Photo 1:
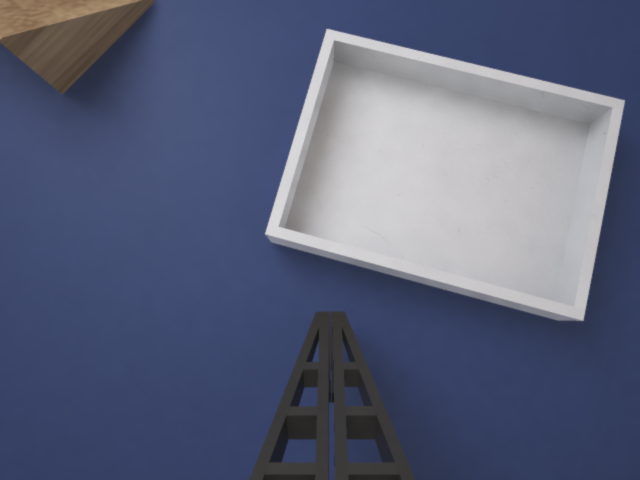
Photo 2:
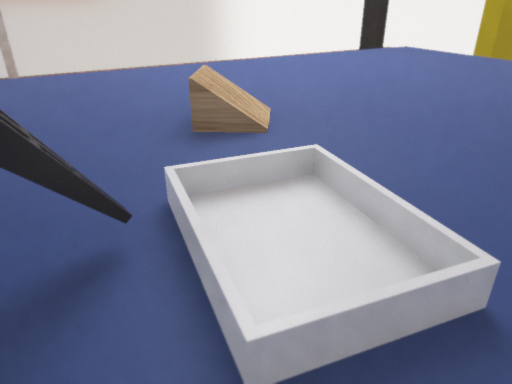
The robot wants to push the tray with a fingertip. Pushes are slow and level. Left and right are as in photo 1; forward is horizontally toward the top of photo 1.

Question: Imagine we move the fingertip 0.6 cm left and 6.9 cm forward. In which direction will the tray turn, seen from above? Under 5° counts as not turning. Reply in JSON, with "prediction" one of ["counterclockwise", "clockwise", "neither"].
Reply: {"prediction": "clockwise"}

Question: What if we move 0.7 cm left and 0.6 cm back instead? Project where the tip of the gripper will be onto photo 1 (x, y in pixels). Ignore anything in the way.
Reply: (311, 333)
